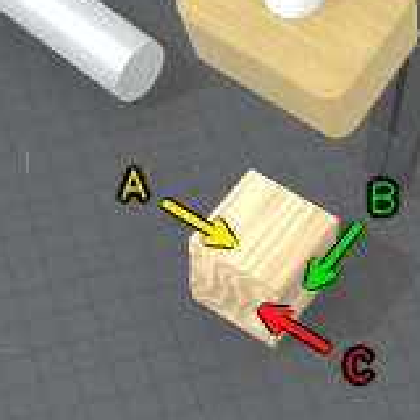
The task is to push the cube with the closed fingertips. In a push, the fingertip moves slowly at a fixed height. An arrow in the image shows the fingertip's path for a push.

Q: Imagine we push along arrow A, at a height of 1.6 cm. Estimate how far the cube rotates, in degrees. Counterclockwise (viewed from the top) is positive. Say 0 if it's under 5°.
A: 0
